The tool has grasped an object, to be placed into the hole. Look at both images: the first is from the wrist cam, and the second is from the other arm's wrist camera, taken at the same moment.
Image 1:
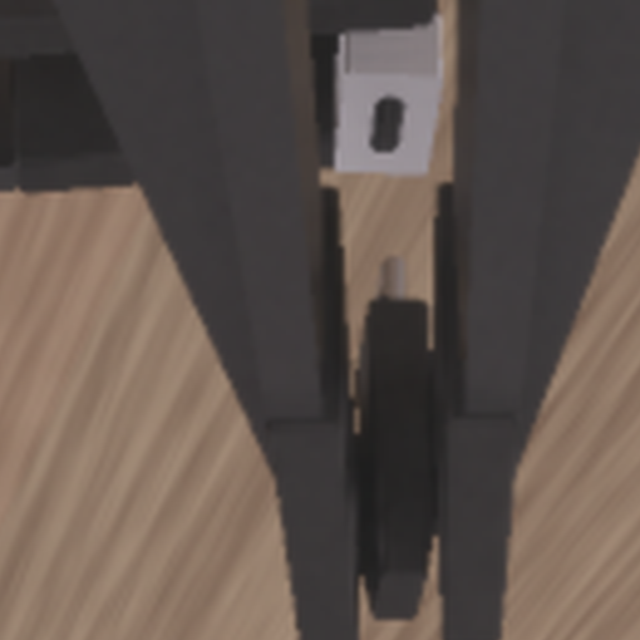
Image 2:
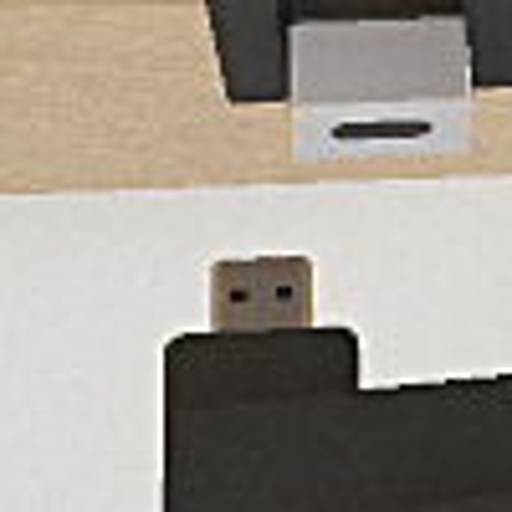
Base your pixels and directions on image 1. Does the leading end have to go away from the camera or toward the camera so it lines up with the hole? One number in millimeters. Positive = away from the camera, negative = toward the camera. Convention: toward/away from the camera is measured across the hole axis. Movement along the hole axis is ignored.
-10
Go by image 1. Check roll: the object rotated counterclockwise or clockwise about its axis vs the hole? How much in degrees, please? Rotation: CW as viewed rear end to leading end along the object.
Clockwise, 1°
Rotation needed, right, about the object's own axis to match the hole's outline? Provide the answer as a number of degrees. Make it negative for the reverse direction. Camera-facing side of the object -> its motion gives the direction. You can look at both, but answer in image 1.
-1
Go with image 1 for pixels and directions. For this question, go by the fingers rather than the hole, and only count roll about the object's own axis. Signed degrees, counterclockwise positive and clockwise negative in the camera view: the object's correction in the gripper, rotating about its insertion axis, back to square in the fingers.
7°
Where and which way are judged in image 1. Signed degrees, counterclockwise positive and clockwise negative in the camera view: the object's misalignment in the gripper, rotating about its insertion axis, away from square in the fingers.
-7°
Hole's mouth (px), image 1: (387, 125)
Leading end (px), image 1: (389, 278)
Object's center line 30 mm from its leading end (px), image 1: (397, 546)
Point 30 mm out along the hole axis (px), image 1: (395, 384)
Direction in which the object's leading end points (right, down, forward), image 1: [-0.04, -0.86, 0.51]
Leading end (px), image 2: (261, 262)
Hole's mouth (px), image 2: (381, 130)
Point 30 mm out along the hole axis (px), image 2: (402, 479)
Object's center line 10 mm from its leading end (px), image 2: (263, 380)
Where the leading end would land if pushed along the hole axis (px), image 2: (259, 141)
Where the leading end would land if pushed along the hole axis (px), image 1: (386, 189)
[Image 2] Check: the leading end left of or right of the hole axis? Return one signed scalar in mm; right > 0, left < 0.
-10
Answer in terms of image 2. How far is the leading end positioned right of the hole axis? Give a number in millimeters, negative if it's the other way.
-10
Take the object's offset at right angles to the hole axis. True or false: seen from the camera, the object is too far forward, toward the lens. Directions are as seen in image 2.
False
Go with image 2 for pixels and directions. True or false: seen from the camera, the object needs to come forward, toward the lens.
True
